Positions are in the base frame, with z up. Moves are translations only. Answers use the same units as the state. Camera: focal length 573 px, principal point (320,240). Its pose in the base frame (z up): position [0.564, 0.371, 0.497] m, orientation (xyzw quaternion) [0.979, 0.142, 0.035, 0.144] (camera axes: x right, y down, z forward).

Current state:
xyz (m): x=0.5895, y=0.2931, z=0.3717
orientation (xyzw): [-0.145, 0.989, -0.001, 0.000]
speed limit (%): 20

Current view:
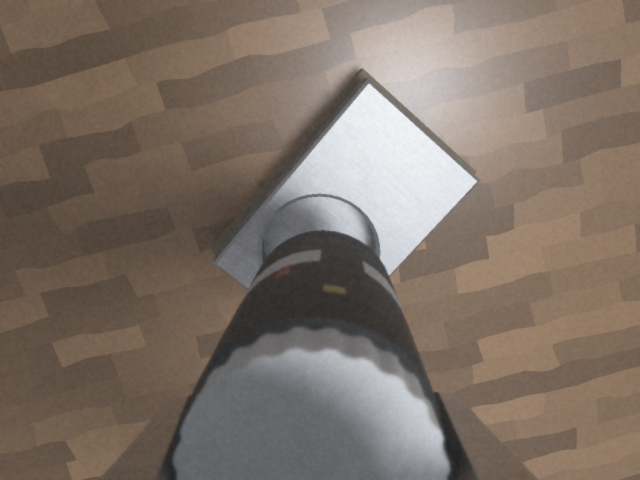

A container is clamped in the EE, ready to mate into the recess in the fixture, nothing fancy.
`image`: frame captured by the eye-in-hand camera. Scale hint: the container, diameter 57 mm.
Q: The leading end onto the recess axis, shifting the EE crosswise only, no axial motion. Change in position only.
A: x=0.0006, y=-0.0019, z=0.0000
